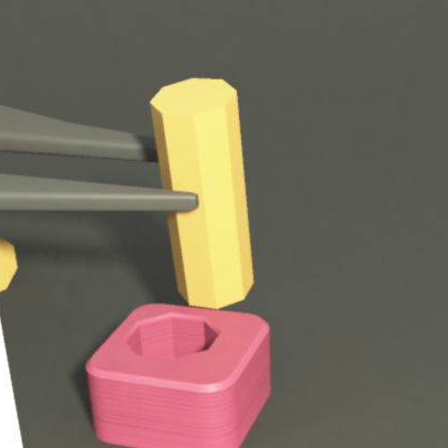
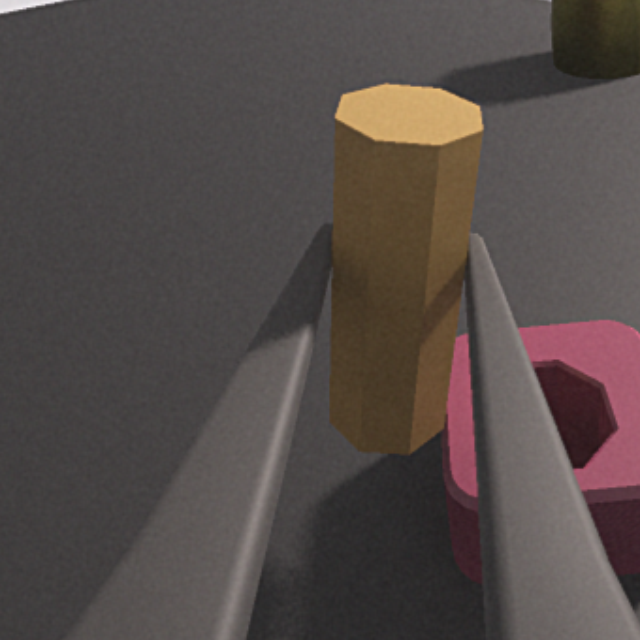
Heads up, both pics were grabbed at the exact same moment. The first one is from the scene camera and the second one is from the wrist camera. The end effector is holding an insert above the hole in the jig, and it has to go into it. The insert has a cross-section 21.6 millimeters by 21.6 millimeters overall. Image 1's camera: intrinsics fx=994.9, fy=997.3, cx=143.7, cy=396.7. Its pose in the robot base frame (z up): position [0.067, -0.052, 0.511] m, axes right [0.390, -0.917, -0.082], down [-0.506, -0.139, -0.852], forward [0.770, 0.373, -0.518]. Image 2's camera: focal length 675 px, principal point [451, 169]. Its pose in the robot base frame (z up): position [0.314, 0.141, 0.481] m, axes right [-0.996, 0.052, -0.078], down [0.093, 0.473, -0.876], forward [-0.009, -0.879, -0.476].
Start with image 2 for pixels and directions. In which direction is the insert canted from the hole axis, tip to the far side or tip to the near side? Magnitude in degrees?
0°
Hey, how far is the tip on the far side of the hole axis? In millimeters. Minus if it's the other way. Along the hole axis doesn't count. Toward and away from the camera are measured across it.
3
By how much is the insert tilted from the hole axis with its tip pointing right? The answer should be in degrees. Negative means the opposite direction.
-10
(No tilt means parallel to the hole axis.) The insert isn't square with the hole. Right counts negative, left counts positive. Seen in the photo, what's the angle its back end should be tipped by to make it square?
10°
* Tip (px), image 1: [215, 286]
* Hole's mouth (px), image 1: [171, 335]
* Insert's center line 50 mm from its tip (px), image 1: [197, 137]
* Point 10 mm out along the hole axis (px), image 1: [169, 303]
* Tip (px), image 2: [388, 406]
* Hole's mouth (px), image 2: [542, 412]
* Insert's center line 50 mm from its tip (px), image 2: [405, 181]
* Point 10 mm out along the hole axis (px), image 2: [541, 373]
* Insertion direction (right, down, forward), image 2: [0.08, 0.88, 0.48]
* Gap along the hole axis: 2 mm
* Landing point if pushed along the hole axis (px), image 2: [389, 414]
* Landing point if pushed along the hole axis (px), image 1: [215, 292]
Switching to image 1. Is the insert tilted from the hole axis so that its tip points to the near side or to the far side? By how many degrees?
Far side, 9°
